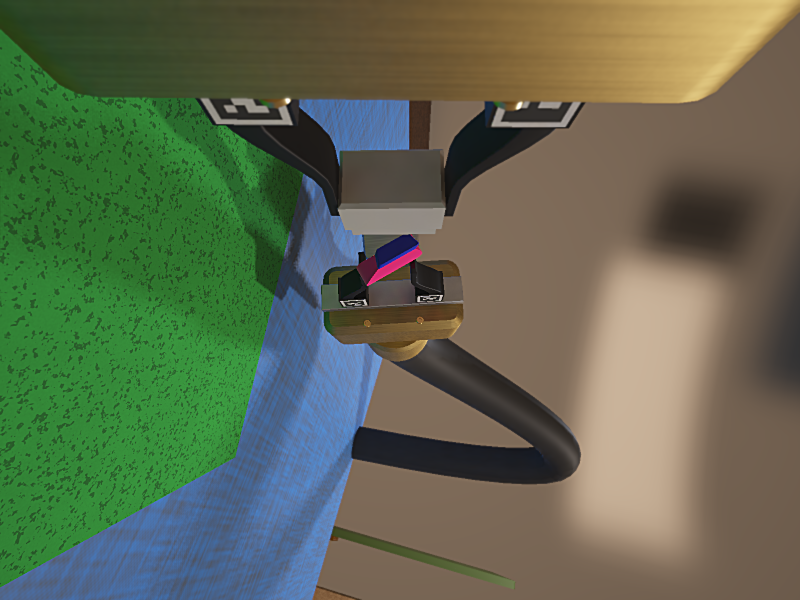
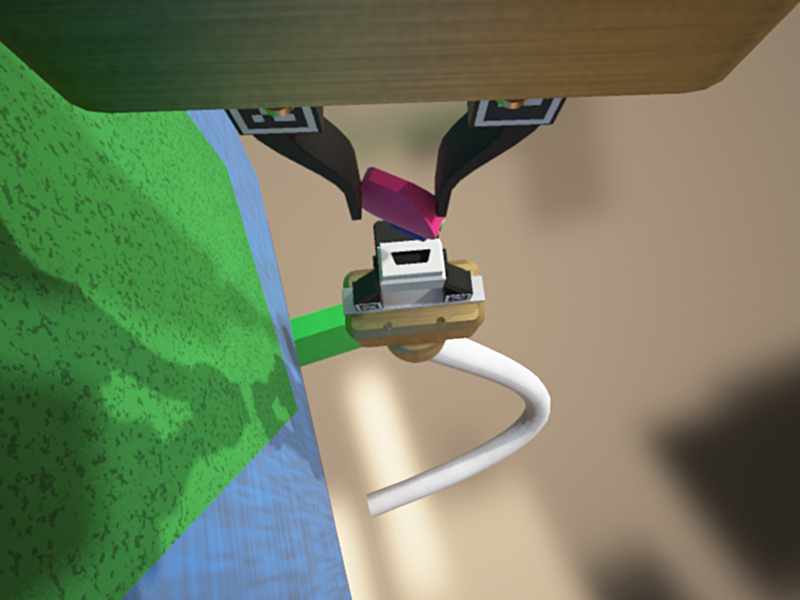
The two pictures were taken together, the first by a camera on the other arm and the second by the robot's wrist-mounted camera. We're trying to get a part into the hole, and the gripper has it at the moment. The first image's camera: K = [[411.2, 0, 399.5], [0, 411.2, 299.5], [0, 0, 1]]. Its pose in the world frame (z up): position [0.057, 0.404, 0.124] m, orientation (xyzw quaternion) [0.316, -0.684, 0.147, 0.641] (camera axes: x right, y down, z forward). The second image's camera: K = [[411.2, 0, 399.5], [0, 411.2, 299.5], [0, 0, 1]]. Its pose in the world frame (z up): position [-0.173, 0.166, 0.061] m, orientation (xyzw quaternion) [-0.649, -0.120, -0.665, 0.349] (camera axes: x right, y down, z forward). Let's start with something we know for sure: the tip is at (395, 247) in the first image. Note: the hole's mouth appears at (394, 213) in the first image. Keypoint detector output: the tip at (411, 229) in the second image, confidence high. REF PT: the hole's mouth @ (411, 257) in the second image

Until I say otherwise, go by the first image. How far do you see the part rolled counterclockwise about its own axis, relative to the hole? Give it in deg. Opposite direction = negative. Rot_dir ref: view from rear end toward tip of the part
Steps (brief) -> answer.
Across its tip, its midline runs from (391, 240) to (399, 254)
Matched to the hole, that would run from (395, 239) to (395, 255)
So it's rolled about 31° clockwise
Answer: -31
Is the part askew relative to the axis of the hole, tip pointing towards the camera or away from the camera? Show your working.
Tip at (395, 247)
50 mm back along its center line: (385, 268)
If it were straight, that would be at (398, 282)
The difference has a component of 14.9 px away from the camera
At about 1.86 px/mm, that's 14.9 / 1.86 = 8.0 mm
Its rear end leans asin(8.0 / 50) = 9° that way, so its tip points towards the camera
Answer: towards
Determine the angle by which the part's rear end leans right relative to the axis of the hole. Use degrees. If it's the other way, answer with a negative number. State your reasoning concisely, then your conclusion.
Tip at (395, 247)
50 mm back along its center line: (385, 268)
If it were straight, that would be at (398, 282)
The difference has a component of 12.1 px left
At about 1.94 px/mm, that's 12.1 / 1.94 = 6.2 mm
Its rear end leans asin(6.2 / 50) = 7° that way, so its tip points right
Answer: -7
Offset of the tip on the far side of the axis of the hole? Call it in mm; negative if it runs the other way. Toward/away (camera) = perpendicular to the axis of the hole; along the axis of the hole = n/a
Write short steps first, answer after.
Tip at (395, 247), hole at (394, 213)
Gap along the axis ≈ 21.5 mm
Pushed straight in, it lands at (394, 225)
Its miss has a component of 12.0 px towards the camera
Scale that way ≈ 2.67 px/mm
Offset = 12.0 / 2.67 = 4.5 mm
Answer: -4.5
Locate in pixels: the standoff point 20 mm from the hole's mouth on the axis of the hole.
(395, 235)
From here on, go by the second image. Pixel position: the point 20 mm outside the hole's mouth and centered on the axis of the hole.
(412, 240)
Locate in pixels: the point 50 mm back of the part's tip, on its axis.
(393, 186)
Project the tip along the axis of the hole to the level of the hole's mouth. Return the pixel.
(410, 248)
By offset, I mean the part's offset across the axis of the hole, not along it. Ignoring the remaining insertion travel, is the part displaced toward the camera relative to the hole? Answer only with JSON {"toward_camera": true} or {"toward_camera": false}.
{"toward_camera": false}
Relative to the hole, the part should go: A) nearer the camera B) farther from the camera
A
